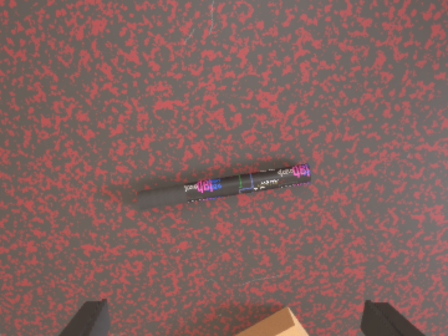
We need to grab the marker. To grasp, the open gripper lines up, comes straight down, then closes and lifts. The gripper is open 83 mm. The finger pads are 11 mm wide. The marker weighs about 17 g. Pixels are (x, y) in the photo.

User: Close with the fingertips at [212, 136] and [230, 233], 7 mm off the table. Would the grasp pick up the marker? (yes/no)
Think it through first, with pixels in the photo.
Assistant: Way in: clear.
The fingers overlap it by 9 mm from their tips.
Width at the pads: 15 mm
Once gripped, the pads press on it head-on.
Weight: about 17 g
Center of mass: [222, 187], 0 mm horizontally from the middle of where it's gripped
The pads can hold that.
Answer: yes
